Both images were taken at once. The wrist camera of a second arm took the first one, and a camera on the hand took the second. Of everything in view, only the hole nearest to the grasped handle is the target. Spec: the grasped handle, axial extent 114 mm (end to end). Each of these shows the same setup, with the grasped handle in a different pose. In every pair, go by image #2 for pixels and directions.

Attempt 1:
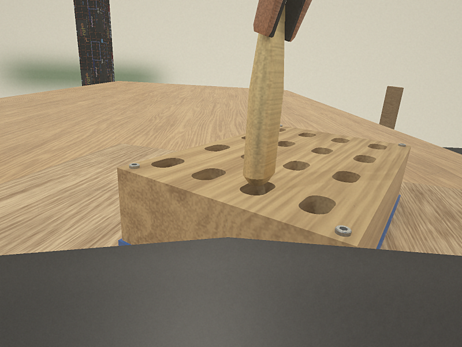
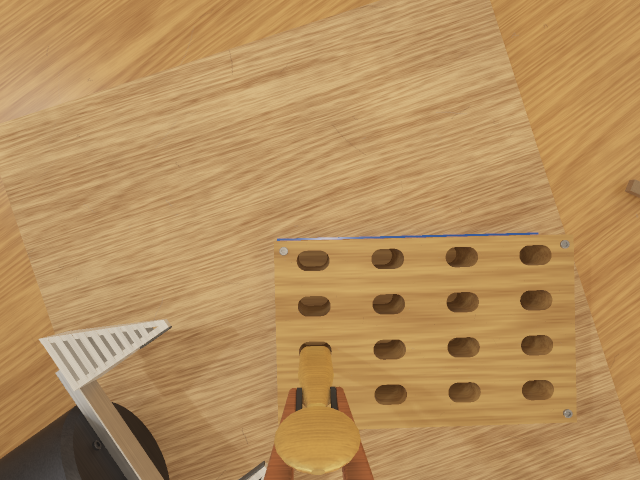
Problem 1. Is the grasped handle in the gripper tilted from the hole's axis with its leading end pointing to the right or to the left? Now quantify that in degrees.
0°
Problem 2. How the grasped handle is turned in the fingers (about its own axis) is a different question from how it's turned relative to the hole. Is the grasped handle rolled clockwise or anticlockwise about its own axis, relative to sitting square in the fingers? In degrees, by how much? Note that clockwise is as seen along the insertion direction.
0°
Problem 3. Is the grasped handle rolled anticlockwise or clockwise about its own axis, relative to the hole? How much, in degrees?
0°
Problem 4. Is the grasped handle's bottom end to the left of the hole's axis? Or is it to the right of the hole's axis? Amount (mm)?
0.0 mm

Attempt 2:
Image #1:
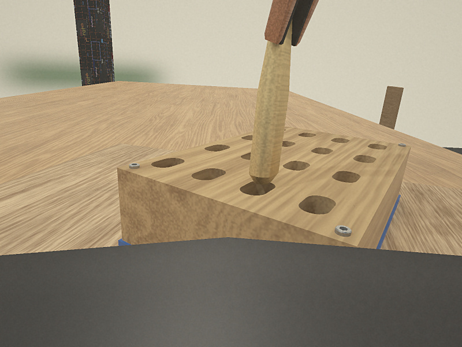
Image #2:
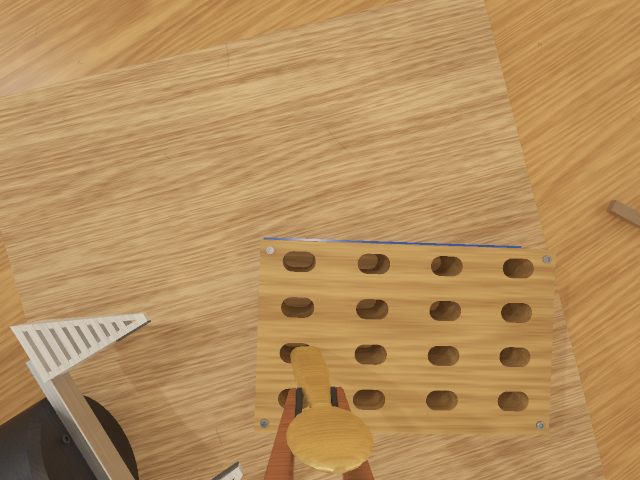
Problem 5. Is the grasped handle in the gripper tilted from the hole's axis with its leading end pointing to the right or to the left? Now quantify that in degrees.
Left, 3°
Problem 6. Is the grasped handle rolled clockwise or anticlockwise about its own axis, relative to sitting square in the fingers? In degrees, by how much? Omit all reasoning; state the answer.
0°
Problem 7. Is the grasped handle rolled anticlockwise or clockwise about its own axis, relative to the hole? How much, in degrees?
Anticlockwise, 3°
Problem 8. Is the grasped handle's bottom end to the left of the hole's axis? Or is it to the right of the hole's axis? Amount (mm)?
Right, 5.0 mm

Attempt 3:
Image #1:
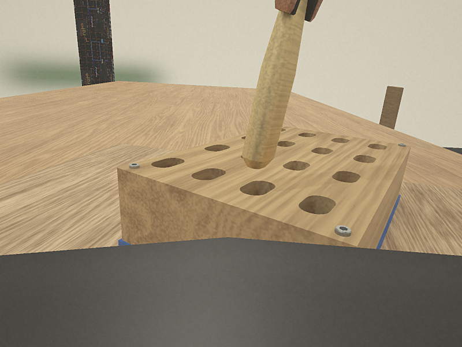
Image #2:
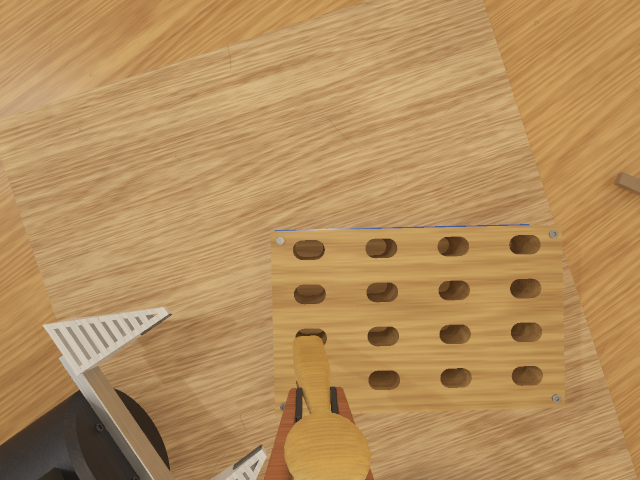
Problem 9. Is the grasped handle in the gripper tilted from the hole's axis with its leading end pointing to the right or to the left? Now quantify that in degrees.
Left, 5°
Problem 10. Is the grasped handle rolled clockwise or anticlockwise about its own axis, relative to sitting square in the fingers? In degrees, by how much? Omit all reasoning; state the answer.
0°
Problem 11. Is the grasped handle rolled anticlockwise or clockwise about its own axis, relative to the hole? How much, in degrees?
0°
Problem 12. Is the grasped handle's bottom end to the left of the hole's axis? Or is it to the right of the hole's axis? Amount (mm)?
Left, 2.1 mm

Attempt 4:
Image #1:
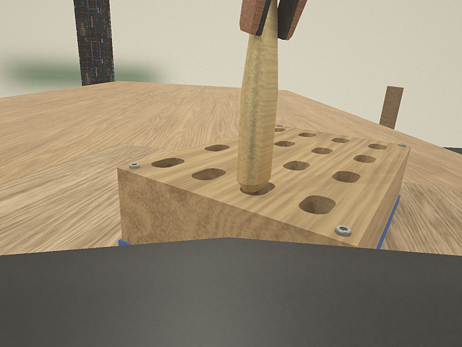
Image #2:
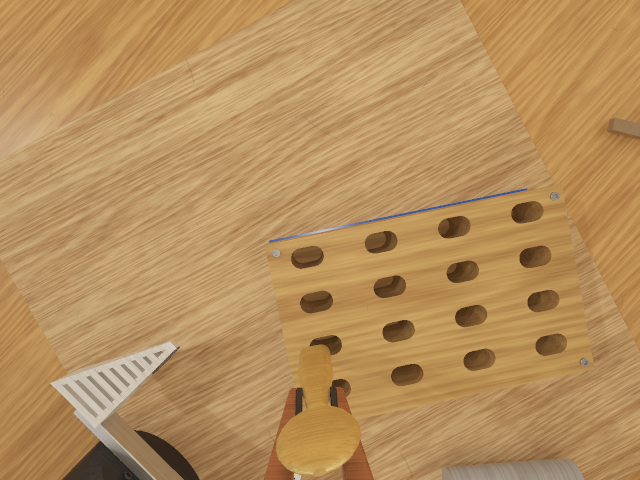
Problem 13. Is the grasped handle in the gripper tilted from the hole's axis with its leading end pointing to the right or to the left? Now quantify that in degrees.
0°
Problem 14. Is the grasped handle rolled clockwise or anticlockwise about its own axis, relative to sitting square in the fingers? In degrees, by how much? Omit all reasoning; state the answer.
Anticlockwise, 9°
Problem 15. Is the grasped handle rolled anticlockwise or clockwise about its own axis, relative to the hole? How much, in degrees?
Clockwise, 1°
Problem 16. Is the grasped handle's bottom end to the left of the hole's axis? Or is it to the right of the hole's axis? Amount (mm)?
Left, 6.4 mm

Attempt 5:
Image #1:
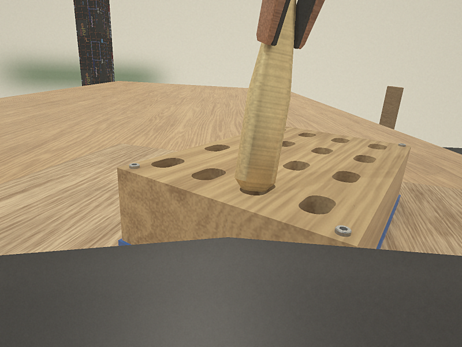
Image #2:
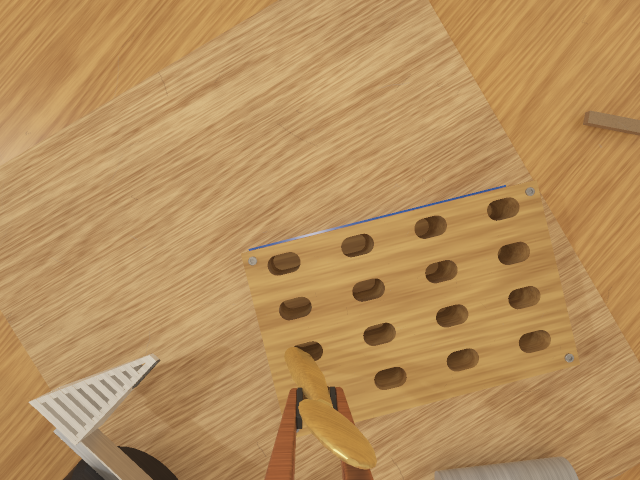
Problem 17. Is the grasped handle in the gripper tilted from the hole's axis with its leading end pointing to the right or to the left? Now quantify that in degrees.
Left, 9°
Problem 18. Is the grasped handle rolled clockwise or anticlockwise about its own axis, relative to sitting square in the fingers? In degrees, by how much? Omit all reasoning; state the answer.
Clockwise, 31°
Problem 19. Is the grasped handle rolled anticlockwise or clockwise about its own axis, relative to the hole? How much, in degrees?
Clockwise, 44°
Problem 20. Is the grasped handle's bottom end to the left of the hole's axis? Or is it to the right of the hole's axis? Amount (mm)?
Left, 4.7 mm

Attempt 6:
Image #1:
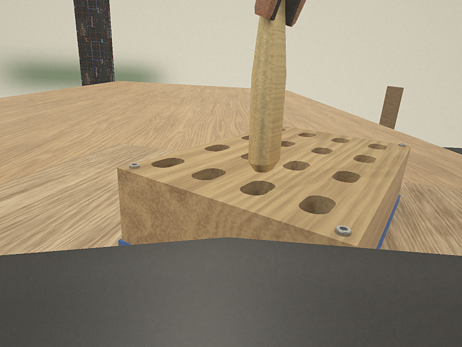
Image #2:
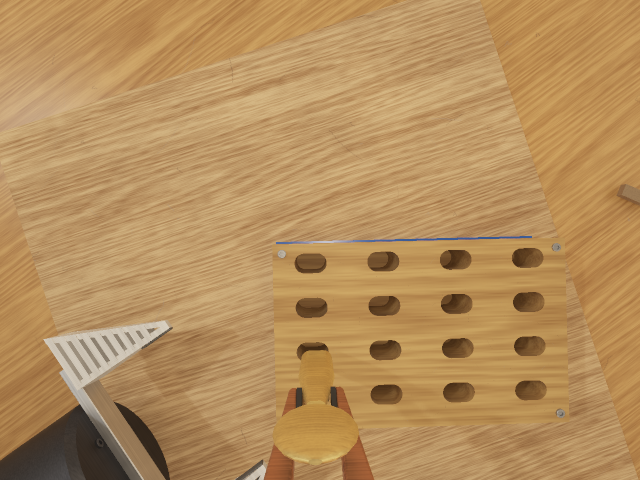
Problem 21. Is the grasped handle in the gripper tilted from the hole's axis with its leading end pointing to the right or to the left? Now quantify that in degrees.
Right, 1°
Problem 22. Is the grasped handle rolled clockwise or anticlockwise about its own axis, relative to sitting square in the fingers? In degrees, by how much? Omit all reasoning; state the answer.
0°
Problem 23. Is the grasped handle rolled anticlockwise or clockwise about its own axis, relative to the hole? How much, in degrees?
0°
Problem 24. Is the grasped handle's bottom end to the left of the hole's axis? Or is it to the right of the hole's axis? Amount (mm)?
Right, 2.2 mm
